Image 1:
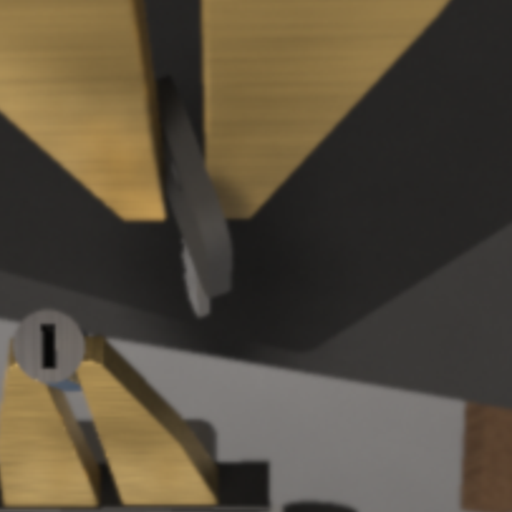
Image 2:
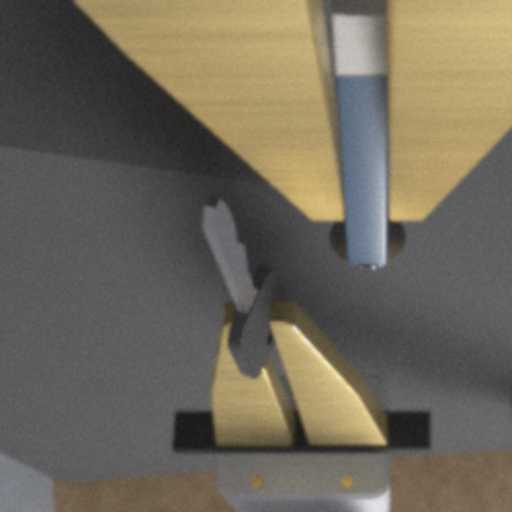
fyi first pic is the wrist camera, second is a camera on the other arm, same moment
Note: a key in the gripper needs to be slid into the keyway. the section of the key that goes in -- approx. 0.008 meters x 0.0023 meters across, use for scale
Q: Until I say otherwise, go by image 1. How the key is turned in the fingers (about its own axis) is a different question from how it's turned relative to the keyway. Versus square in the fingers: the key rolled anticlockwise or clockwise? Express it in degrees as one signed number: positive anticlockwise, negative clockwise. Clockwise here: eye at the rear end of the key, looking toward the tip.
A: +20
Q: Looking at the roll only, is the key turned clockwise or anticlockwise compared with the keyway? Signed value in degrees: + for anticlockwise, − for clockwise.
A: +20
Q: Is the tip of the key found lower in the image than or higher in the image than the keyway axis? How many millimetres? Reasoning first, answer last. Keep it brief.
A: Tip at (197, 300), keyway at (48, 346)
Gap along the axis ≈ 0.3 mm
Pushed straight in, it lands at (197, 301)
Its miss has a component of 45.5 px toward the top of the picture
Scale that way ≈ 5.25 px/mm
Offset = 45.5 / 5.25 = 8.7 mm
Final answer: higher, 8.7 mm
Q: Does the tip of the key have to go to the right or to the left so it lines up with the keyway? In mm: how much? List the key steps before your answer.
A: Tip at (197, 300), keyway at (48, 346)
Gap along the axis ≈ 0.3 mm
Pushed straight in, it lands at (197, 301)
Its miss has a component of 149.0 px to the right
Scale that way ≈ 5.14 px/mm
Offset = 149.0 / 5.14 = 29.0 mm
Final answer: left, 29.0 mm
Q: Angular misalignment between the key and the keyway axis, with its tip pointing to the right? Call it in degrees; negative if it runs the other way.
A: +1
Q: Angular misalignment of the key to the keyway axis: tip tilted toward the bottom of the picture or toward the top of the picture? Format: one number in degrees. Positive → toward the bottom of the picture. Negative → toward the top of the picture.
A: +8
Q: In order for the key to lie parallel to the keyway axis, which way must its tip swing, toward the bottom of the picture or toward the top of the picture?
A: up
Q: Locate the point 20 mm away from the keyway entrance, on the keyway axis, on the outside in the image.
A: (25, 332)
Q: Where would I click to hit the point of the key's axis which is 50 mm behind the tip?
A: (188, 181)
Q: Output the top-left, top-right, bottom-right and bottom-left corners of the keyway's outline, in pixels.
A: (40, 324), (55, 324), (56, 369), (42, 369)
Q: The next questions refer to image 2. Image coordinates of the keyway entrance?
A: (367, 236)
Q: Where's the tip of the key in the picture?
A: (212, 201)
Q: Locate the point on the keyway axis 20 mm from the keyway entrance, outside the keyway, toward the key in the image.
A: (369, 306)
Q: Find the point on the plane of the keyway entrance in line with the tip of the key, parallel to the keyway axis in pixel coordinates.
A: (212, 200)
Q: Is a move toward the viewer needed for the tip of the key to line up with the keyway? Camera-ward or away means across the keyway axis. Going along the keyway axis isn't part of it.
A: yes
